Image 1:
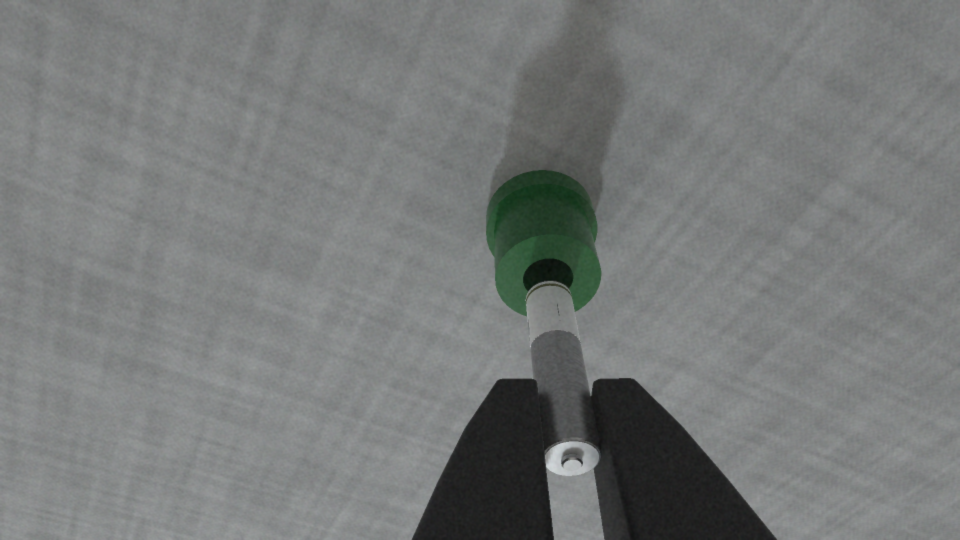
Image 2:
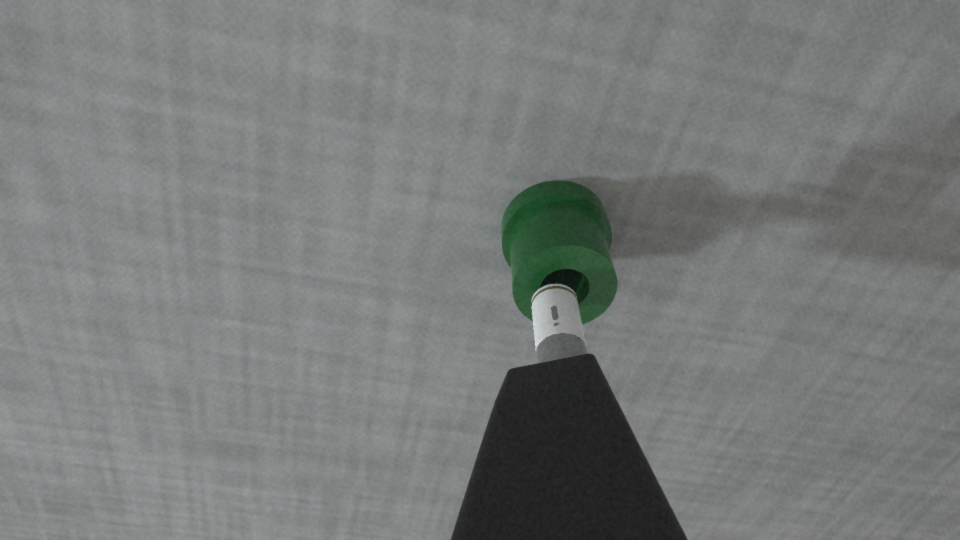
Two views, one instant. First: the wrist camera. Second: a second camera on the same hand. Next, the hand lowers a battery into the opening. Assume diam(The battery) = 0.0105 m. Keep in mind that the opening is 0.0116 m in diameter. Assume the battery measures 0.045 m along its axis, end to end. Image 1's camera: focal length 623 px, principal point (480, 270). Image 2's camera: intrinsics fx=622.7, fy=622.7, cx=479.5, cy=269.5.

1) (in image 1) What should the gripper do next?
Move the battery 0.5 mm right and 2.8 mm closer to the camera. Then push it straight in.
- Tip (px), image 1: (548, 298)
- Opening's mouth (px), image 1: (548, 278)
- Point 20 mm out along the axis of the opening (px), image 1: (556, 337)
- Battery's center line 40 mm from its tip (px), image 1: (568, 440)
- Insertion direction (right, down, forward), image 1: [0.00, -0.59, 0.81]
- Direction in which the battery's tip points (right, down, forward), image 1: [0.00, -0.59, 0.81]
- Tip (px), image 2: (553, 300)
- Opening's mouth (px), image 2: (564, 288)
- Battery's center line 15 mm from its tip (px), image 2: (560, 345)
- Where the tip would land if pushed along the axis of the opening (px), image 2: (552, 291)
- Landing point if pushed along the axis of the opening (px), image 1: (547, 288)
